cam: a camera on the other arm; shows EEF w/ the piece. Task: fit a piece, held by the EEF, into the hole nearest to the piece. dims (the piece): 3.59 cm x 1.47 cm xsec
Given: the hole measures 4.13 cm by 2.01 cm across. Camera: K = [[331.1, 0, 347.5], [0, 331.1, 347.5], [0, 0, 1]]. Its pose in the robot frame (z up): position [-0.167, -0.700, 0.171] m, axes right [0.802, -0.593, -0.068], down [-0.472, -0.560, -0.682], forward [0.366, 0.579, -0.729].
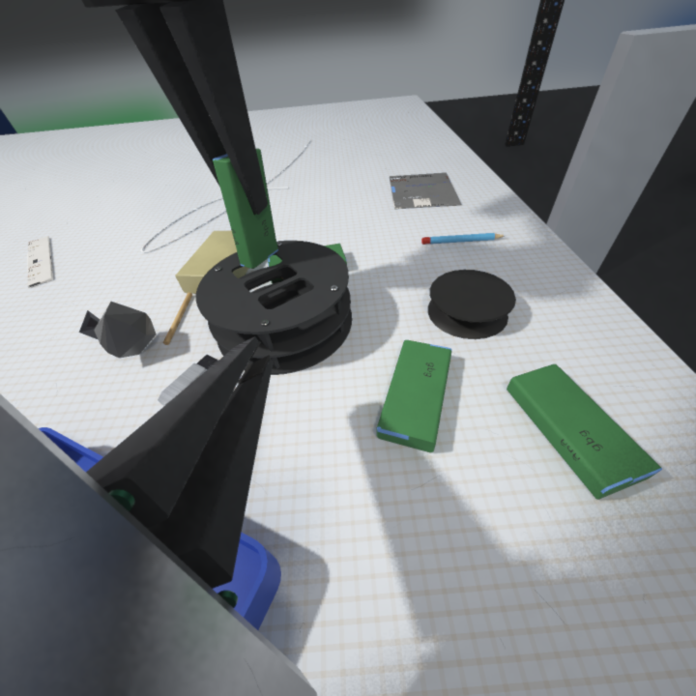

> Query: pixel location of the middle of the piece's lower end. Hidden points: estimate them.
(260, 257)
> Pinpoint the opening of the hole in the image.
(257, 265)
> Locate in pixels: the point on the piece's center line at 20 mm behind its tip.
(255, 235)
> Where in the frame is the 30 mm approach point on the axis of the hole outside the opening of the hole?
(246, 231)
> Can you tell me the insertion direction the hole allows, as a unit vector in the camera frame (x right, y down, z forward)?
[0.07, 0.68, 0.73]
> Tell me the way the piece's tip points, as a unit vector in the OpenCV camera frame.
[0.02, 0.72, 0.69]
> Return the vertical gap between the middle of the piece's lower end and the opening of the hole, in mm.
2
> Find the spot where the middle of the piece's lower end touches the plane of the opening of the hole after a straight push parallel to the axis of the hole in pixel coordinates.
(260, 259)
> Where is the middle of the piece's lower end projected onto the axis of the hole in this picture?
(256, 263)
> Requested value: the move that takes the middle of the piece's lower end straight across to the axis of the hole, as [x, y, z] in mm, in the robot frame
[-6.1, -6.2, 0.0]
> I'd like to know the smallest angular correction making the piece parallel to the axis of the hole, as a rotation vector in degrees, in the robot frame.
[1, -4, 0]
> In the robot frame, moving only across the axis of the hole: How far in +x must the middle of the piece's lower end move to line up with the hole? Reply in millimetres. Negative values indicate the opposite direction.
-6
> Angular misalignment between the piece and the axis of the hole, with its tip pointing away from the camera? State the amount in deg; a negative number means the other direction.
-2.2
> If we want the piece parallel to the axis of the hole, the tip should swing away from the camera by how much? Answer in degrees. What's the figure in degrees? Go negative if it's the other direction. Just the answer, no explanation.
2.2
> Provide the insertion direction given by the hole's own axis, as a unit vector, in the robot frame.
[0.00, 0.00, -1.00]
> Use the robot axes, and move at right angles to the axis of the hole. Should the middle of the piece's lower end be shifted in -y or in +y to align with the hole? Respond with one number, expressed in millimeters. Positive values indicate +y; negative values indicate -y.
-6
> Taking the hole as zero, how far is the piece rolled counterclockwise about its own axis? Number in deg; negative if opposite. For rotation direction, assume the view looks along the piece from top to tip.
27.3
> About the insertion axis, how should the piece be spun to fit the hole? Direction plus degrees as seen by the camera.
CW 27.3°
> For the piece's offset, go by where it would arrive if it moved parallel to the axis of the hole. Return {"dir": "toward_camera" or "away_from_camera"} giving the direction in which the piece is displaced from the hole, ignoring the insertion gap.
{"dir": "away_from_camera"}
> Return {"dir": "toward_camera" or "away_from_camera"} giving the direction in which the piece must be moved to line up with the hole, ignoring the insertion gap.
{"dir": "toward_camera"}
